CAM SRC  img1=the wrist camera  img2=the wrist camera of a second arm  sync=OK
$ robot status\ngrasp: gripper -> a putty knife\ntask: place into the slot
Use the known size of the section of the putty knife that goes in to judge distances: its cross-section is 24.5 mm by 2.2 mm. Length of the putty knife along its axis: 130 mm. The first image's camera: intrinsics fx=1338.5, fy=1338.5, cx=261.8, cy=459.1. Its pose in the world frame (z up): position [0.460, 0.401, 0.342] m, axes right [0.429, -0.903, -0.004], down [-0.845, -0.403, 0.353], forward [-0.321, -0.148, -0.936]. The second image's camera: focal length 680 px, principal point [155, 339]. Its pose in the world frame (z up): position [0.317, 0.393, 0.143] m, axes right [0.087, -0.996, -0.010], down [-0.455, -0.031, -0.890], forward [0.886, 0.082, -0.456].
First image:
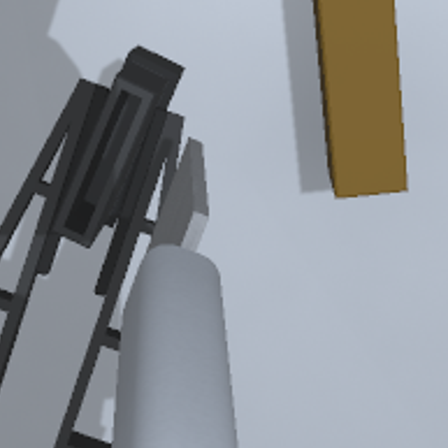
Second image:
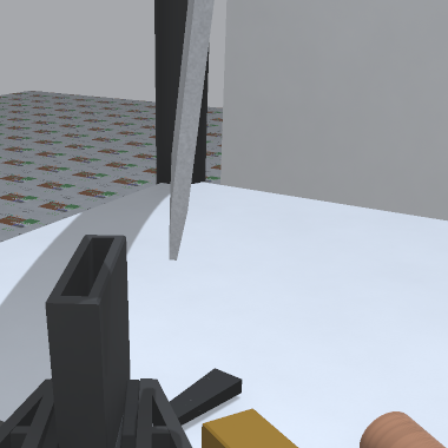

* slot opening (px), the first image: [102, 163]
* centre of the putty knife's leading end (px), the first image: [170, 195]
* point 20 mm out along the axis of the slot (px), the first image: [88, 180]
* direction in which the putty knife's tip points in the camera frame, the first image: [-0.06, -0.46, 0.89]
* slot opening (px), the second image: [90, 263]
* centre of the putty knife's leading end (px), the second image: [172, 230]
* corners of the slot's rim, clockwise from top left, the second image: [92, 237], [114, 237], [88, 296], [60, 295]
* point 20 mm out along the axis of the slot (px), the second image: [83, 133]
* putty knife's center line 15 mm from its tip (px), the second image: [184, 132]
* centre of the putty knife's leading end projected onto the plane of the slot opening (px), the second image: [172, 263]
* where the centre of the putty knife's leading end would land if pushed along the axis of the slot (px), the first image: [172, 190]

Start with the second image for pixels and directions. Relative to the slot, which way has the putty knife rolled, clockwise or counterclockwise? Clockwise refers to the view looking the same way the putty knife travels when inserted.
counterclockwise

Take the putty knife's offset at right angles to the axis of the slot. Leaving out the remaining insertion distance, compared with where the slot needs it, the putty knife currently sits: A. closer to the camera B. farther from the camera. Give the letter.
A

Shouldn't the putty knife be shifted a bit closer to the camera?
No

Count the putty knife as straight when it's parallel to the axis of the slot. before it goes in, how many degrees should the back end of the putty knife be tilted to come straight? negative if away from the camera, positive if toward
-5.6°

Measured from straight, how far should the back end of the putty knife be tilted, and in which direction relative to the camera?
5.6°, away from the camera

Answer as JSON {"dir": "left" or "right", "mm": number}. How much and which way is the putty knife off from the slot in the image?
{"dir": "right", "mm": 13}

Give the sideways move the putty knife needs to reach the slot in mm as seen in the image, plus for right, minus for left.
-13 mm

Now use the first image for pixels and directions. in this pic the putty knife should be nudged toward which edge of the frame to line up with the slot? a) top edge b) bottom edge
a

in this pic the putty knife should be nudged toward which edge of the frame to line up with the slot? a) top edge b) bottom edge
a
